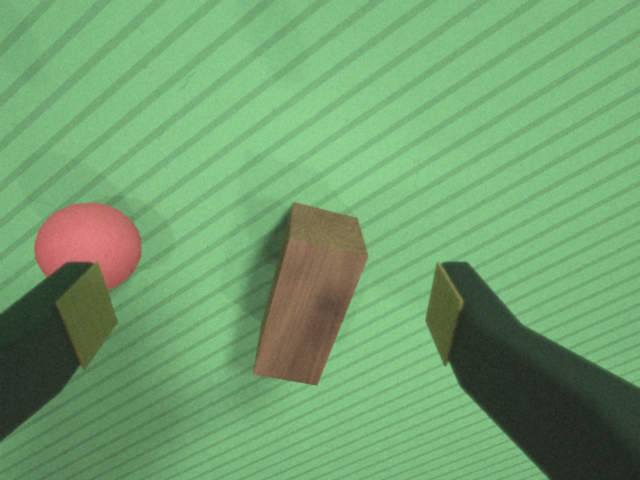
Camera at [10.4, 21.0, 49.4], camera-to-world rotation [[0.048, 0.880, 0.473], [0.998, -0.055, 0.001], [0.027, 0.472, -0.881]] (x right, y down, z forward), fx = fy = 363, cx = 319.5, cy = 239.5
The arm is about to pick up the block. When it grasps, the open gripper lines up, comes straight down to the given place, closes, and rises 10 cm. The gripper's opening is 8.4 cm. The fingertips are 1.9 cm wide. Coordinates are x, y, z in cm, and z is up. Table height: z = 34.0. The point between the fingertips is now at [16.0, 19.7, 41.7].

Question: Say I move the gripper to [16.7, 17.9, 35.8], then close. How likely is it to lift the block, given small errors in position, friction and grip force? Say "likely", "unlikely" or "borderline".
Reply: unlikely

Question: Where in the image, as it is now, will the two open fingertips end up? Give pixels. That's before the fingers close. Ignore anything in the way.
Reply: [140, 223] and [344, 223]

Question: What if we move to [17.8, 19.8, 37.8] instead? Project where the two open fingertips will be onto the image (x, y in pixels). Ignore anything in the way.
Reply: [176, 270] and [397, 269]

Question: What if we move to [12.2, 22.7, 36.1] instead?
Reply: [238, 101] and [478, 105]
